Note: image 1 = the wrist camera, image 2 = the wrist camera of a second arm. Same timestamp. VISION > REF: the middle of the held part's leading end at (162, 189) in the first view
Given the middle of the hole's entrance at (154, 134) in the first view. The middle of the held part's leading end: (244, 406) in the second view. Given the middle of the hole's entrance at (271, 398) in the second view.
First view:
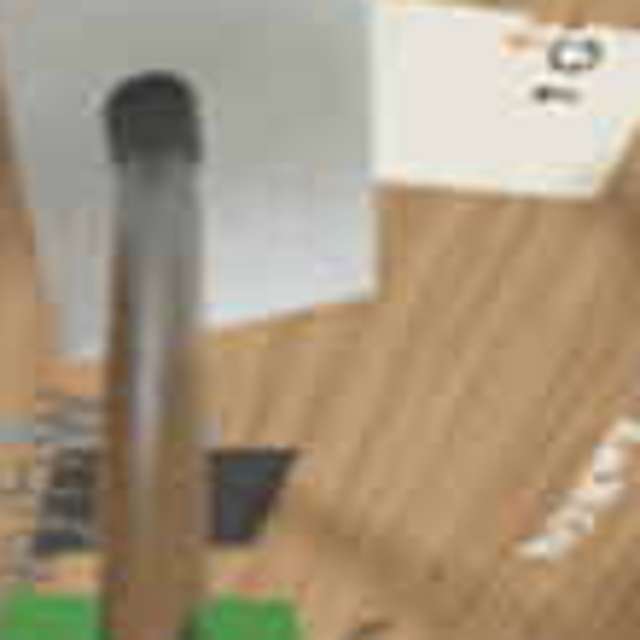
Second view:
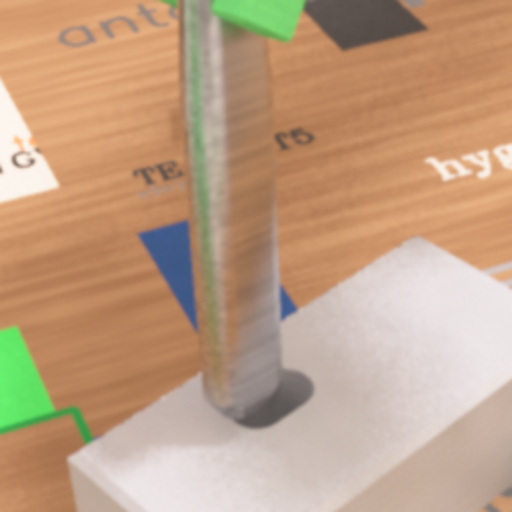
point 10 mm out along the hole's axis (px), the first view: (174, 196)
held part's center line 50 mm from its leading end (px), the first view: (152, 545)
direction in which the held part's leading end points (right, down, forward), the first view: [0.01, -0.77, 0.64]
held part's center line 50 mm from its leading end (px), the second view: (226, 96)
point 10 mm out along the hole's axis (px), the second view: (272, 354)
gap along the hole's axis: 2 mm
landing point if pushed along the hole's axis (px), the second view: (244, 415)
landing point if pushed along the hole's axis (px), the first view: (158, 177)
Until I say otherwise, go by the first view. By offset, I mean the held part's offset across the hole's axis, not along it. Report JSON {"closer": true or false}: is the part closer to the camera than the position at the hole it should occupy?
{"closer": false}
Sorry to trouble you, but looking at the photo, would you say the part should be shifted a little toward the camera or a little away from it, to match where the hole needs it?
toward
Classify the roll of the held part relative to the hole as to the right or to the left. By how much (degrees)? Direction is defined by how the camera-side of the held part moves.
left, 2 deg
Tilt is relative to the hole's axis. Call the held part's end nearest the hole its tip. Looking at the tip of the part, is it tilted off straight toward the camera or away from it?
Away
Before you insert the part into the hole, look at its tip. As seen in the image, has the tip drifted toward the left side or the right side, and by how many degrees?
The right side, 11 degrees
